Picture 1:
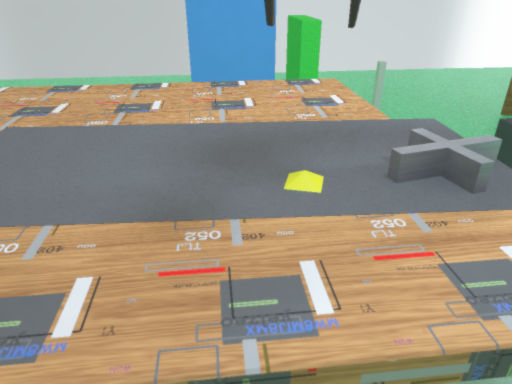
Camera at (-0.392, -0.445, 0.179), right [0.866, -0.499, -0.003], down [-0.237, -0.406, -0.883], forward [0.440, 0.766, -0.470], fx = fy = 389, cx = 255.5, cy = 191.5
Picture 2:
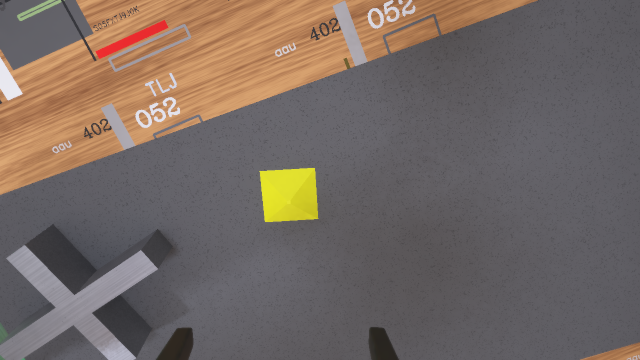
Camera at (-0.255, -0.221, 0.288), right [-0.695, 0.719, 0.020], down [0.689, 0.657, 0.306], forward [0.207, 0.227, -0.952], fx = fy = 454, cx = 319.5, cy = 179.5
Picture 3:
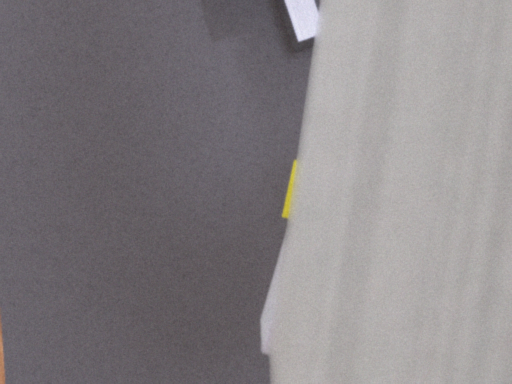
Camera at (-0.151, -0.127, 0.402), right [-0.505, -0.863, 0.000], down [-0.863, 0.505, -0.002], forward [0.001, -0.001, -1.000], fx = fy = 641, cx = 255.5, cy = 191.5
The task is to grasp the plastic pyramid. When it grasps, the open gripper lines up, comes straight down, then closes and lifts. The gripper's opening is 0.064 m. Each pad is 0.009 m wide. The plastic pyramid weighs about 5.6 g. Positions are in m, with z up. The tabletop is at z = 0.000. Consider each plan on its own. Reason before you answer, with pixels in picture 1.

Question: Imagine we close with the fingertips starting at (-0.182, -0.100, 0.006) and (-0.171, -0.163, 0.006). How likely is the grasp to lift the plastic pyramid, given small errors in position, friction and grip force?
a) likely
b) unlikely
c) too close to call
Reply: Open fingertips: (264, 159) and (306, 178)
Their height above the table: 0.006 m
Way in: a finger hits the plastic pyramid at (307, 173).
Answer: b

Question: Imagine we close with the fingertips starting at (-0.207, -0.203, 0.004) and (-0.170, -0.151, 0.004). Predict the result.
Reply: Open fingertips: (300, 206) and (299, 175)
Their height above the table: 0.004 m
Way in: a finger hits the plastic pyramid at (298, 171).
Answer: A finger hits the plastic pyramid on the way in.
